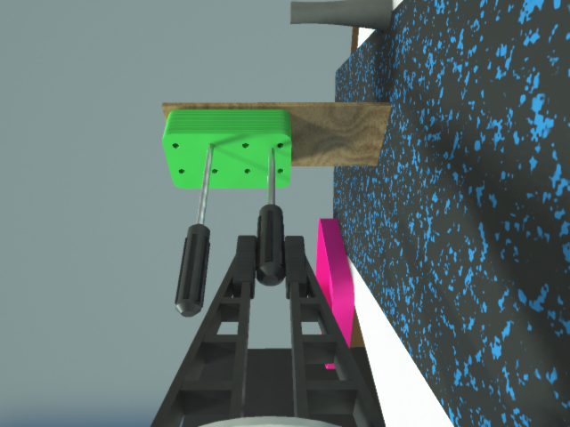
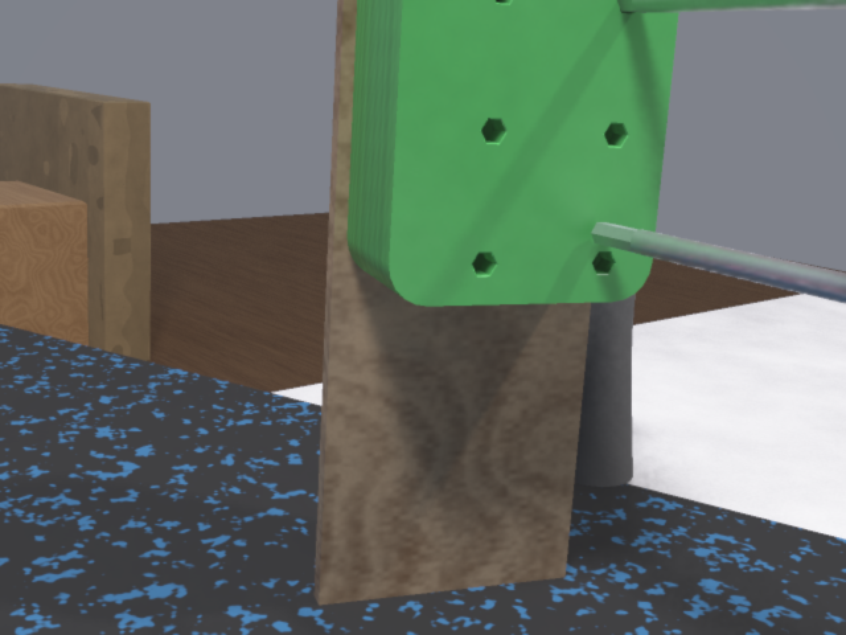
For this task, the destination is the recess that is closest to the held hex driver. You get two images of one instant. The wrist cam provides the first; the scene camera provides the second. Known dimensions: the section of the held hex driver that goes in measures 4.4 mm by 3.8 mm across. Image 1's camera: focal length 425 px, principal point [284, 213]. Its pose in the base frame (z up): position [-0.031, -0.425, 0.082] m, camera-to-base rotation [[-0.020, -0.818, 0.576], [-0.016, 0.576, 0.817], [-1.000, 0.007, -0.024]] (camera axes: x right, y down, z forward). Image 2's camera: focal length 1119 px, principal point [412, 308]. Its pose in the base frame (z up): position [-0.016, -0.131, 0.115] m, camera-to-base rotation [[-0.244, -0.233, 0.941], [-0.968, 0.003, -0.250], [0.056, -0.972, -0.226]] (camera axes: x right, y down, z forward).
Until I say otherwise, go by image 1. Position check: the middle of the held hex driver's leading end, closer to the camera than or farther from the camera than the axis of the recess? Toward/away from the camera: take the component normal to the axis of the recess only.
farther
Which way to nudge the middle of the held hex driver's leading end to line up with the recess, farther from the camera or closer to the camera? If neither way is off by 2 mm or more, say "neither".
closer
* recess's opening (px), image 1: [280, 145]
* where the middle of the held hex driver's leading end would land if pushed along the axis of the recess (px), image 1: [271, 148]
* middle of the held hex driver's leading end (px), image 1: [271, 150]
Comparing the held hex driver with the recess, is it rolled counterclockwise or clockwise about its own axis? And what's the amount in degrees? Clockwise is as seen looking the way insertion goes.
clockwise, 1°
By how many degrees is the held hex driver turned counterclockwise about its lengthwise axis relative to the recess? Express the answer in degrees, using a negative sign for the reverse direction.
-1
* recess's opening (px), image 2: [603, 263]
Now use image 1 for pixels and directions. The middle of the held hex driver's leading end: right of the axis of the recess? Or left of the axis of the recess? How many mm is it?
left, 6 mm
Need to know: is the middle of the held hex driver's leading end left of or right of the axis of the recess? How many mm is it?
left, 6 mm
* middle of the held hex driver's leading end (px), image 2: [598, 232]
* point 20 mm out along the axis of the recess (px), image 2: [661, 286]
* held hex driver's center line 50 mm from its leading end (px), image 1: [271, 187]
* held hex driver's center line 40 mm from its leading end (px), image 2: [782, 274]
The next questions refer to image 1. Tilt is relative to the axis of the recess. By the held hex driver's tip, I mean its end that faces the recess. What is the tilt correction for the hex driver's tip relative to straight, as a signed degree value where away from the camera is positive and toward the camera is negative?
-16°
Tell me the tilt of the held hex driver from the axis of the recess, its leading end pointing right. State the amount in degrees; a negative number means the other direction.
0
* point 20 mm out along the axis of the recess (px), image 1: [281, 166]
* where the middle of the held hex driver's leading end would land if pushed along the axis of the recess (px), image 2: [594, 231]
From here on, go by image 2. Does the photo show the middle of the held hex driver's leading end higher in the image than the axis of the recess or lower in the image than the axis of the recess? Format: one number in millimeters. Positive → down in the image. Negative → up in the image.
-5
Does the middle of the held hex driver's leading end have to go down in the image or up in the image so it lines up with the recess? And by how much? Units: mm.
down, 5 mm
